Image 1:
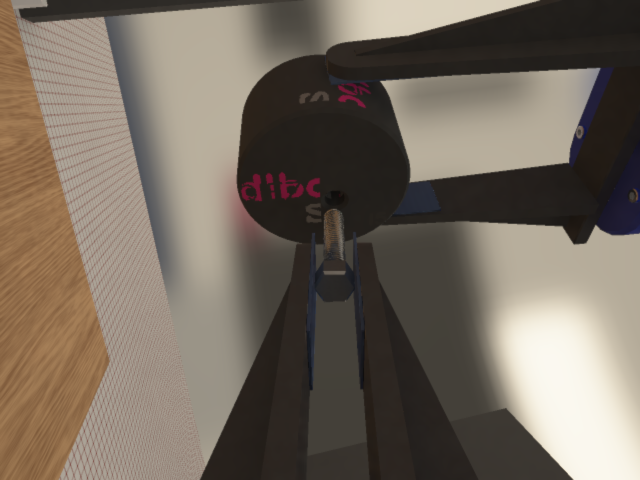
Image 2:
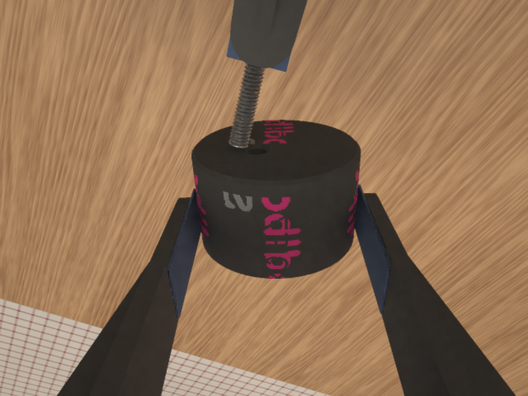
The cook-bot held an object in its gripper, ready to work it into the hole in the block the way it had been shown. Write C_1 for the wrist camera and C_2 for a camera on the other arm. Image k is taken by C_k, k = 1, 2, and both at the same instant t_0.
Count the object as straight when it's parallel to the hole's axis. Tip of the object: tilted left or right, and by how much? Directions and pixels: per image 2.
Left by 16°
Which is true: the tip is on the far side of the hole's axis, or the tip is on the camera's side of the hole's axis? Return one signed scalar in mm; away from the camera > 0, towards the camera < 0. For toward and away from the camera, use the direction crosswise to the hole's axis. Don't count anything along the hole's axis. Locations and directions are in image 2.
1.0
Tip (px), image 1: (333, 217)
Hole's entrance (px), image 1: (334, 200)
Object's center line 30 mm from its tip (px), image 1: (334, 271)
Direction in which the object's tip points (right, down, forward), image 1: [0.00, -0.52, 0.86]
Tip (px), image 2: (238, 144)
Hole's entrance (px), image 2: (256, 149)
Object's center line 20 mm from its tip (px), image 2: (252, 77)
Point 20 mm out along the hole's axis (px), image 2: (253, 80)
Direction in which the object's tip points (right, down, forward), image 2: [-0.24, 0.88, 0.42]
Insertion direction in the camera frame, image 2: [0.03, 0.87, 0.49]
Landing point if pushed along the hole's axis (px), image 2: (238, 148)
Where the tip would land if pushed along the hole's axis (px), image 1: (333, 214)
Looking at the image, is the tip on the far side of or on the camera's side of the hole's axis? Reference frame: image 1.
Far side
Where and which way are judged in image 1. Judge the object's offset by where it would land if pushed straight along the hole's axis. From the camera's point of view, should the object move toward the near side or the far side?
Toward the near side.
